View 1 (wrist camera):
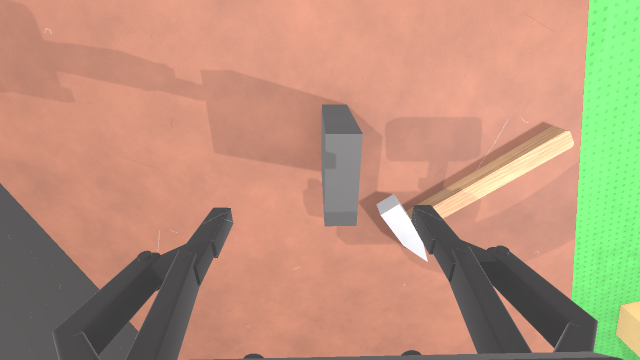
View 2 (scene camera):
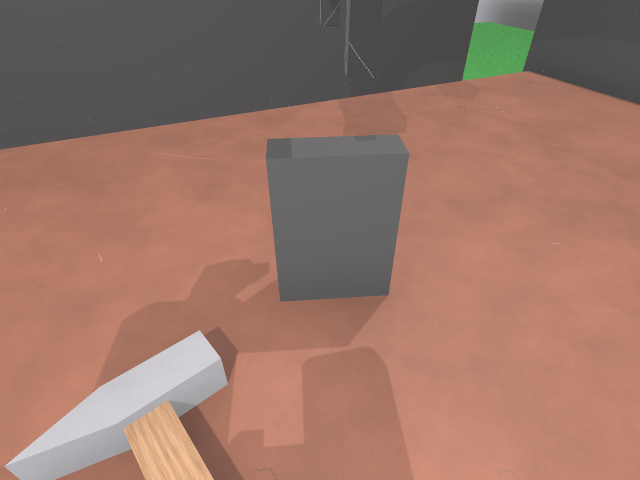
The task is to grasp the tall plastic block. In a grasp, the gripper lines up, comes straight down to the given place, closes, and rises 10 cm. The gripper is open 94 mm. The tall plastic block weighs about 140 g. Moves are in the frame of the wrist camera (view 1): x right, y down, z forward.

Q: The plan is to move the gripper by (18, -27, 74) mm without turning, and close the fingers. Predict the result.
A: It's held firmly, and lifts cleanly.

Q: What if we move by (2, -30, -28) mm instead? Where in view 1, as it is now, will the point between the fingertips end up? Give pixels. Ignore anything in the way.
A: (327, 152)

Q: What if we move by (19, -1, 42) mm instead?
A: (349, 205)

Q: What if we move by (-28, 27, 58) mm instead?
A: (283, 242)

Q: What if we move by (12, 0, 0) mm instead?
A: (345, 214)

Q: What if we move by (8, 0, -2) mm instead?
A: (338, 214)

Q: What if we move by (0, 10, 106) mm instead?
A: (321, 211)

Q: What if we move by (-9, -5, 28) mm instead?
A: (307, 201)

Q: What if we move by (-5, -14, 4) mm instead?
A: (312, 186)
